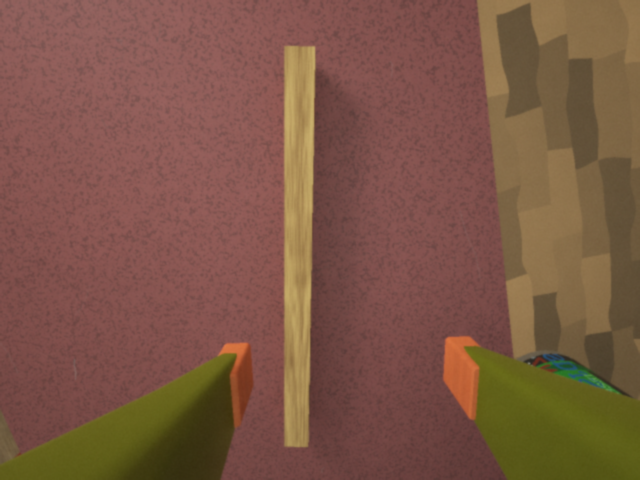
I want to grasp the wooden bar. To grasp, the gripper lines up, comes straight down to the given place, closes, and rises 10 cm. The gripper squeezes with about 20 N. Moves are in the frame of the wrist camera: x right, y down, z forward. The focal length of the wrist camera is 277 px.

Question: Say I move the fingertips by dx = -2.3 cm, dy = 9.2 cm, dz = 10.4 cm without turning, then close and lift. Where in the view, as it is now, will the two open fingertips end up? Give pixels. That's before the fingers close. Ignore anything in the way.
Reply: [255, 425] and [351, 422]

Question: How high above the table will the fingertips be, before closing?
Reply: 1.6 cm

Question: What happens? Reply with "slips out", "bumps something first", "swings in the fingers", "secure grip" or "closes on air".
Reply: secure grip

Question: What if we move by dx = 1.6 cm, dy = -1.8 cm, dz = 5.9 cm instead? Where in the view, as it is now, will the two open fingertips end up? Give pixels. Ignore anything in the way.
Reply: [303, 288] and [425, 285]

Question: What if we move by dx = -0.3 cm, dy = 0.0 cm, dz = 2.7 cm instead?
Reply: [259, 339] and [412, 334]

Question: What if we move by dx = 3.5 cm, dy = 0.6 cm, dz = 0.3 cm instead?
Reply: [347, 378] and [533, 373]

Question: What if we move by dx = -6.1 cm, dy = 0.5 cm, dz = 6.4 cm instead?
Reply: [176, 325] and [294, 321]
